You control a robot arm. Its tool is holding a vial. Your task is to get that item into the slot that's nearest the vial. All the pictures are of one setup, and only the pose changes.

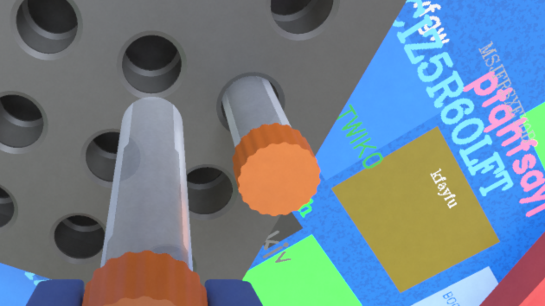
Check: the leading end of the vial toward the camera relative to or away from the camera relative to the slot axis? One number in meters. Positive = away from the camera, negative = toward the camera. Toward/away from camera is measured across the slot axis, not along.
0.0054
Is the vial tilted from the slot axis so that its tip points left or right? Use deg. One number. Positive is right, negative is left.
1

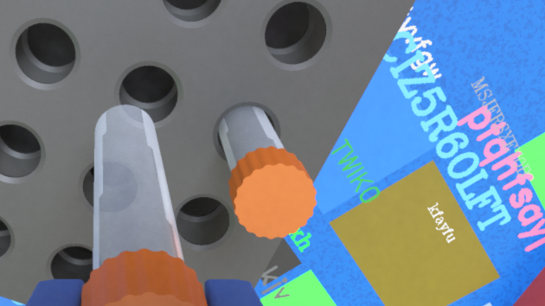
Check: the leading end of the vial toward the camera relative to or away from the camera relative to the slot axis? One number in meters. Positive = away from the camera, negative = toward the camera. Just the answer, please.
0.0020
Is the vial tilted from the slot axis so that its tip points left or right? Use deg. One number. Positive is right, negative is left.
-4

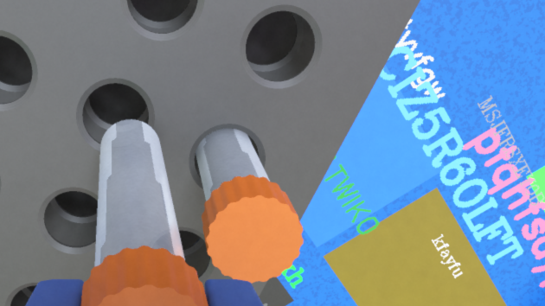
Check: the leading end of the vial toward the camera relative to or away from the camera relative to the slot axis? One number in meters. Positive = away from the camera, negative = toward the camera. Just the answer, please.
0.0061
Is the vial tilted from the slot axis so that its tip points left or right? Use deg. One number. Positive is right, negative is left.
-3

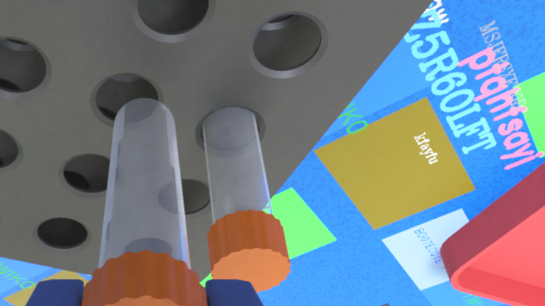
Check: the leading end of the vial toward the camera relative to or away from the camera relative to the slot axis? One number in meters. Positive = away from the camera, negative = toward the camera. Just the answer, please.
-0.0043
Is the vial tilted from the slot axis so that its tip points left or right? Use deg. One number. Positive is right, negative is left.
1

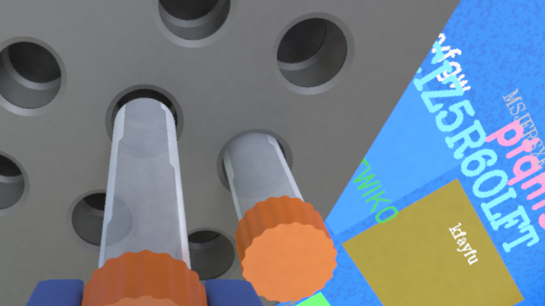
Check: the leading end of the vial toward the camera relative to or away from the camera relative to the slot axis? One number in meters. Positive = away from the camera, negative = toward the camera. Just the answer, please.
0.0000
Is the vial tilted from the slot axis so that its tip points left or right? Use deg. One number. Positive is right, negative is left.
0

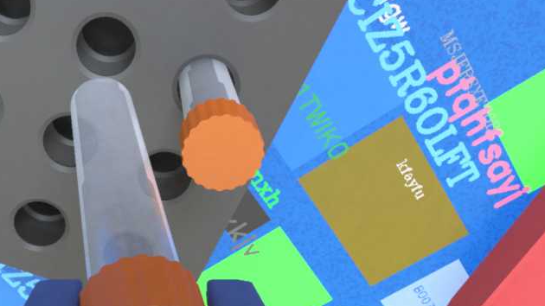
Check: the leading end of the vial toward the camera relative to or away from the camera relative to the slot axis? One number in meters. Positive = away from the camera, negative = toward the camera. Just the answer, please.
0.0051
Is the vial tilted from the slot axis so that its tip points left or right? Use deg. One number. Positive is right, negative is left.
-8

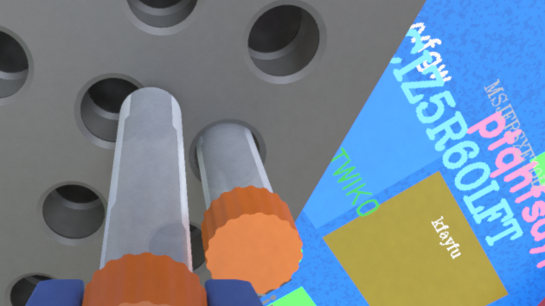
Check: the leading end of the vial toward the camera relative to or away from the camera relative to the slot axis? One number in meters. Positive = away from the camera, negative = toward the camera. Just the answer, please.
0.0000
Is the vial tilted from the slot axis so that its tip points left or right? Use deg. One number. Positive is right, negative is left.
1

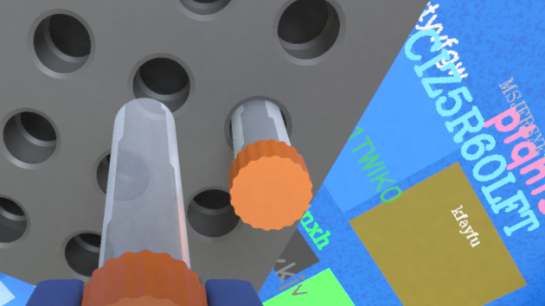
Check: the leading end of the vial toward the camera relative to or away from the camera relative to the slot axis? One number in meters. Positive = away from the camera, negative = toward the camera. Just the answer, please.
0.0017
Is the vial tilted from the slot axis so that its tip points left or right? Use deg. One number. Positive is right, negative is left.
-6
